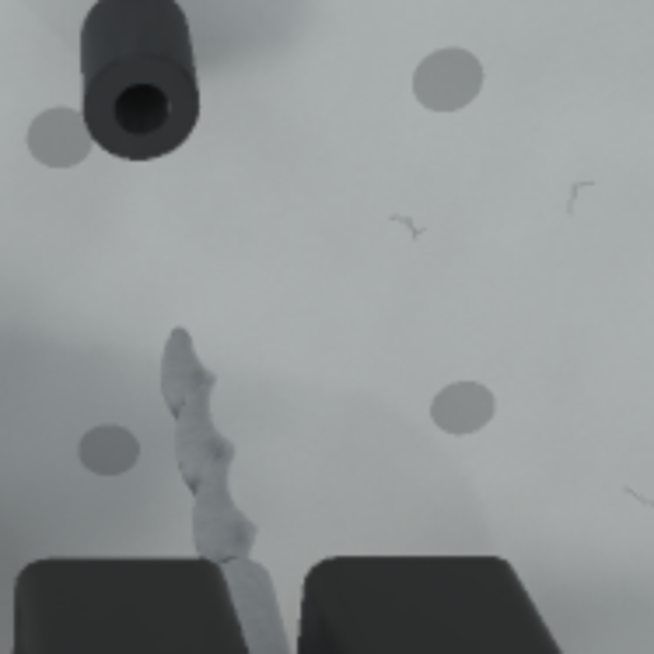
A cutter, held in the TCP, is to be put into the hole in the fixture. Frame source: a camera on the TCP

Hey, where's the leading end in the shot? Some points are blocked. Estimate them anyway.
(182, 350)
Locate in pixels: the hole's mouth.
(141, 109)
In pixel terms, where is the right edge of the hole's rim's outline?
(169, 105)
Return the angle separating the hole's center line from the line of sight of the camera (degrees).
23°
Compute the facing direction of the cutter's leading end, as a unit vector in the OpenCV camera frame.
[0.05, -0.49, 0.87]
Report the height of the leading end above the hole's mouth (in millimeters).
28.3 mm
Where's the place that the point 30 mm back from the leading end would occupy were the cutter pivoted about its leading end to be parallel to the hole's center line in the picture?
(210, 617)
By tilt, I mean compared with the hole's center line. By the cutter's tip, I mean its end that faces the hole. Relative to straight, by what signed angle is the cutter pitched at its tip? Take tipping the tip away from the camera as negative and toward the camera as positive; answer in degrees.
-2°
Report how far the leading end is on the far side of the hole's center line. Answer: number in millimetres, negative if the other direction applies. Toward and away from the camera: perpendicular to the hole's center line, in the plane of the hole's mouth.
5.9
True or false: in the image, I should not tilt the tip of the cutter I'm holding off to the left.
True
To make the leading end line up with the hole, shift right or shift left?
left
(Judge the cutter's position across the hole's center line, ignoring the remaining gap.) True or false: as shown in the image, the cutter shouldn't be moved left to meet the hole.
False
